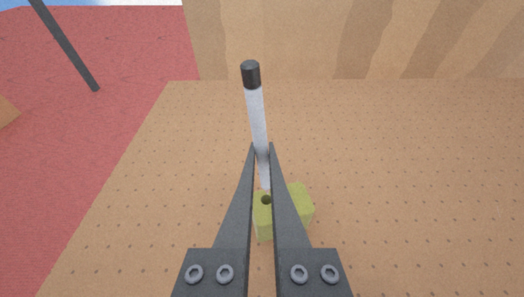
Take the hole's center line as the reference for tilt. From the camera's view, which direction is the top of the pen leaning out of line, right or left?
Left
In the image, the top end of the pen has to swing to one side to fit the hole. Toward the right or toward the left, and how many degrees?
Toward the right, 5°
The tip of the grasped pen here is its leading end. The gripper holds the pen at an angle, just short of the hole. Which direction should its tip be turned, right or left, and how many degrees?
Left, 5 degrees
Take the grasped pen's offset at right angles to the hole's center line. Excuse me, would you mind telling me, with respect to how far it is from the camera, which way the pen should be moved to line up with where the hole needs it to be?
Nearer the camera
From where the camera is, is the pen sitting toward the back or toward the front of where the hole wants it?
back
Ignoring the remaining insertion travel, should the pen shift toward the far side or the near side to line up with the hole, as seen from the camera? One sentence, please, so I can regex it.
It should shift toward the near side.
